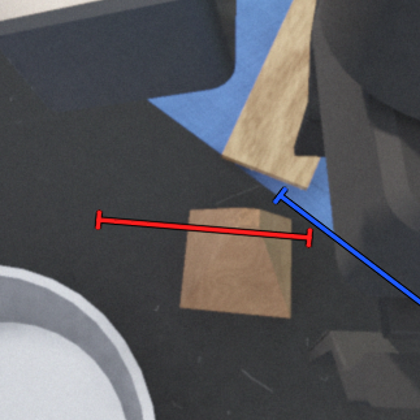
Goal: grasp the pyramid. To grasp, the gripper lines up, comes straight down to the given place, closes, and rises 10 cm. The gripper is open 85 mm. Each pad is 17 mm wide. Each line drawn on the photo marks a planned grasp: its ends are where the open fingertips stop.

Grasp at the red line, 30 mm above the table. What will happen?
It's held firmly, and lifts cleanly.
